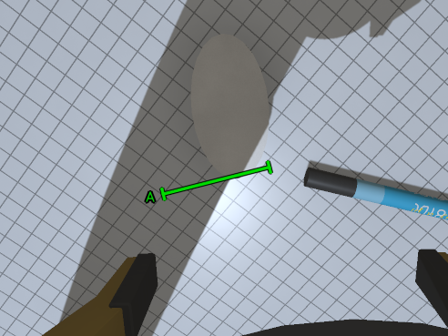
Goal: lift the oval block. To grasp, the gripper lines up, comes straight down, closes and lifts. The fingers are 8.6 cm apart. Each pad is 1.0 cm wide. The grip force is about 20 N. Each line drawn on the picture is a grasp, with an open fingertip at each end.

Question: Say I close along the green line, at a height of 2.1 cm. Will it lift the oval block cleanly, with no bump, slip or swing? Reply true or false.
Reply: false
